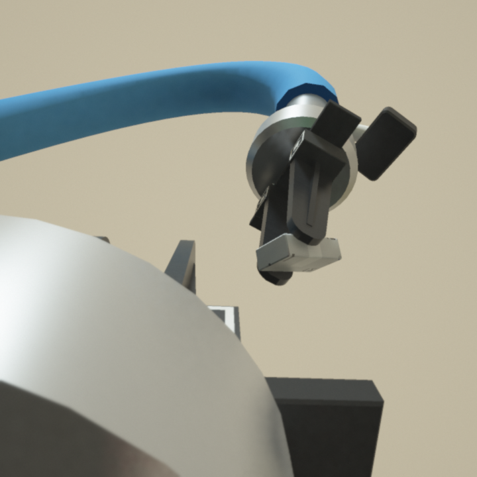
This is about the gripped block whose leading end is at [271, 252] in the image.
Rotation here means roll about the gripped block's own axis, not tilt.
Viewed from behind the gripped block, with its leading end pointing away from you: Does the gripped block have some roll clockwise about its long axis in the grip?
no
